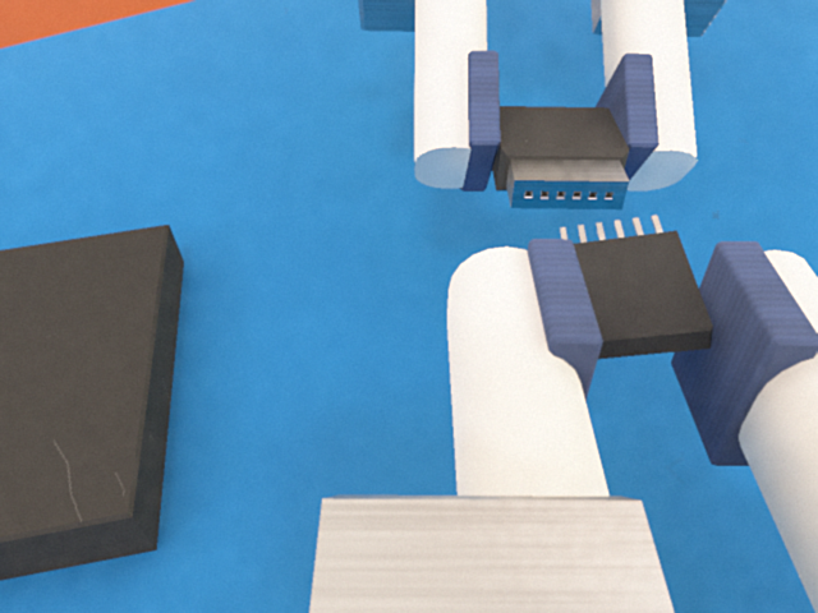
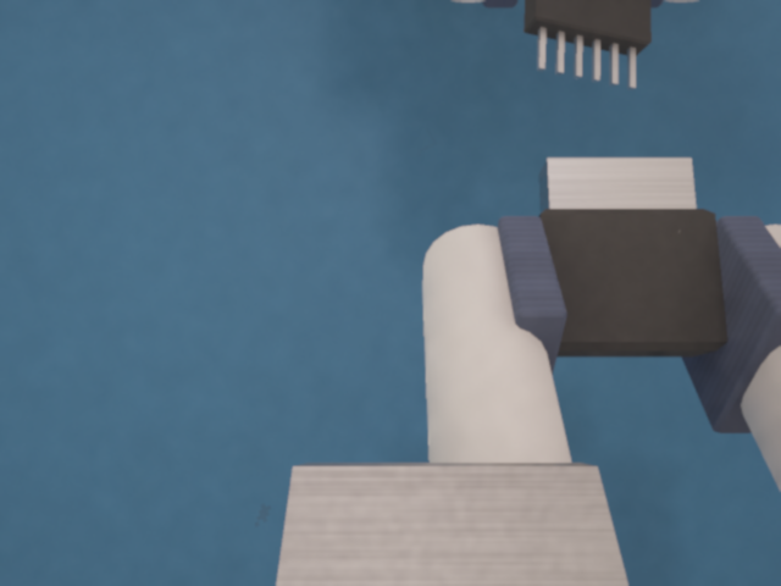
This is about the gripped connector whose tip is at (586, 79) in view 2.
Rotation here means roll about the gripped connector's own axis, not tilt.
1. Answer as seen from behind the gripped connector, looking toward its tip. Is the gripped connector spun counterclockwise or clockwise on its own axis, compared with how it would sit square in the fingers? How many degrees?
13 degrees counterclockwise
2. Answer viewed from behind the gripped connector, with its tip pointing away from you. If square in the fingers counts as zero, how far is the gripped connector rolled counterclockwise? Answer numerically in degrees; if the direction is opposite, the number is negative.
13
